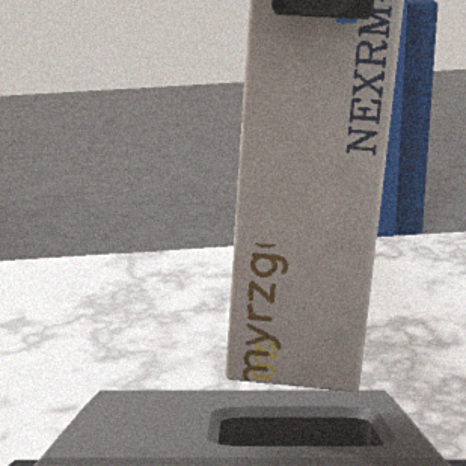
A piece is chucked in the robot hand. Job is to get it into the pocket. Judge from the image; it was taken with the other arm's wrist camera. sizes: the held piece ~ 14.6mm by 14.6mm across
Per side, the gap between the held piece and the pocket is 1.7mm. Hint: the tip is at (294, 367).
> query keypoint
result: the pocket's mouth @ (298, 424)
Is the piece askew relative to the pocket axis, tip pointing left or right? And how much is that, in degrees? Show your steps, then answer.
Tip at (294, 367)
30 mm back along its center line: (318, 92)
If it were straight, that would be at (297, 94)
The difference has a component of 21.3 px right
At about 9.42 px/mm, that's 21.3 / 9.42 = 2.3 mm
Its back end leans asin(2.3 / 30) = 4° that way, so its tip points left
Final answer: left, 4 degrees
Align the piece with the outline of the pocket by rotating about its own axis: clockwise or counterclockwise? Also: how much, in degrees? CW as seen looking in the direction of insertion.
counterclockwise, 5 degrees
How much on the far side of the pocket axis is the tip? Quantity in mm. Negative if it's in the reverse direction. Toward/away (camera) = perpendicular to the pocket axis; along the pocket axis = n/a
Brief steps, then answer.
Tip at (294, 367), pocket at (298, 424)
Gap along the axis ≈ 6.1 mm
Pushed straight in, it lands at (293, 419)
Its miss has a component of 4.8 px away from the camera
Scale that way ≈ 1.9 px/mm
Offset = 4.8 / 1.9 = 2.5 mm
Final answer: 2.5
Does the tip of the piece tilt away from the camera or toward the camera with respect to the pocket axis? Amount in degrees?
away, 7 degrees
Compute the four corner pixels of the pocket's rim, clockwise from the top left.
(220, 408), (366, 408), (390, 443), (216, 443)
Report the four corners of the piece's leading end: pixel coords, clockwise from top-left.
(237, 346), (356, 357), (359, 392), (223, 380)
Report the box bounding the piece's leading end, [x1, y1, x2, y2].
[223, 346, 359, 392]
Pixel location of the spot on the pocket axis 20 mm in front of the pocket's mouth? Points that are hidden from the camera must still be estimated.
(300, 245)
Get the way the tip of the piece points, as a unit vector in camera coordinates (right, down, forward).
[-0.07, 0.95, 0.31]
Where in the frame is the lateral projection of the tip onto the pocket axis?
(298, 371)
